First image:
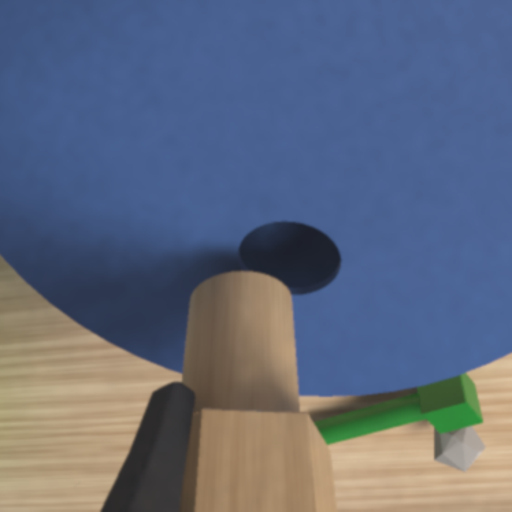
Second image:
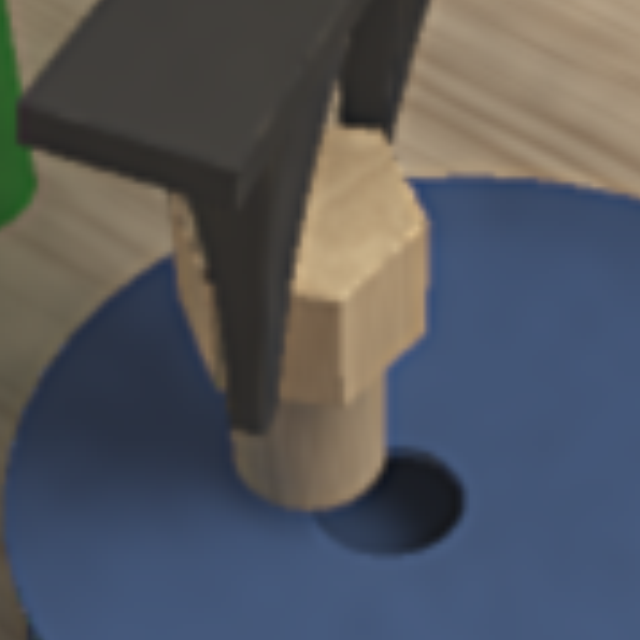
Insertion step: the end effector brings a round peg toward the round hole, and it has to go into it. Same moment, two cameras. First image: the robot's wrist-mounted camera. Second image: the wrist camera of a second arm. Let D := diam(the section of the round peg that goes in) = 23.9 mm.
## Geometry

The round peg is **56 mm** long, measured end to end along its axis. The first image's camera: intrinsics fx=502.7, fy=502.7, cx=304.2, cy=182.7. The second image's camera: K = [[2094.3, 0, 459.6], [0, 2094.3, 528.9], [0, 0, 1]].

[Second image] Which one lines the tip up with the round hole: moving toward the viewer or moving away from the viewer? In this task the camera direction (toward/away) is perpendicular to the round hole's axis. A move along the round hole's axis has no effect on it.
toward

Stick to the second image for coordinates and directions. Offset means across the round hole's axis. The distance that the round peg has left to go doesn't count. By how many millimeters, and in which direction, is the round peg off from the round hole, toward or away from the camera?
5.0 mm away from the camera

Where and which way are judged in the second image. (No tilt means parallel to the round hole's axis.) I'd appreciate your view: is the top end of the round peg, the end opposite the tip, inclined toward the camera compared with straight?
Yes

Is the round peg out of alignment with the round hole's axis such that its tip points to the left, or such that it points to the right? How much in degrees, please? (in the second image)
0 degrees

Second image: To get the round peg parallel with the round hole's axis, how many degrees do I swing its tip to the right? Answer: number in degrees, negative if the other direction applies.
0

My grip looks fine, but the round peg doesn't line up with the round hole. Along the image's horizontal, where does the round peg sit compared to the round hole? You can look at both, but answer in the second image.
To the left of it.

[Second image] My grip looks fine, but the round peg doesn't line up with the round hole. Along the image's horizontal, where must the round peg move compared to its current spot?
To the right of it.

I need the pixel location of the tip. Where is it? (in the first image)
x=241, y=303

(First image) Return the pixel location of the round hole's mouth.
x=289, y=260

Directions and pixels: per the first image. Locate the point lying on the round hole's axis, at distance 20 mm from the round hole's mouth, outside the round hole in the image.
x=280, y=330

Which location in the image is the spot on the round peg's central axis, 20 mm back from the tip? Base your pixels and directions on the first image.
x=240, y=384

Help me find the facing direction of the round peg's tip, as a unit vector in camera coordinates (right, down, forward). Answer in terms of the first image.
[-0.08, -0.66, 0.74]

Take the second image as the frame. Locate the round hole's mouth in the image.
x=388, y=499

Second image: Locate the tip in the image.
x=309, y=447

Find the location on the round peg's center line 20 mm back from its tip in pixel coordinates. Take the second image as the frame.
x=305, y=368

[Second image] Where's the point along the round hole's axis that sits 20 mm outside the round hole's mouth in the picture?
x=386, y=407

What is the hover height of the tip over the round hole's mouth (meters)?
0.0073

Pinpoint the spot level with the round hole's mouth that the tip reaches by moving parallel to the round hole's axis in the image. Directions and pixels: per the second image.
x=311, y=480

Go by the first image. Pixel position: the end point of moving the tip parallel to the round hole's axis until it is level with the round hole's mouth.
x=246, y=280

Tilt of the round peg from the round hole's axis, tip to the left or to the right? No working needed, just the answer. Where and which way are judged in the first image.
left

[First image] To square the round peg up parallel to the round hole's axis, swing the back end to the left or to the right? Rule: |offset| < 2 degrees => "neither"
left
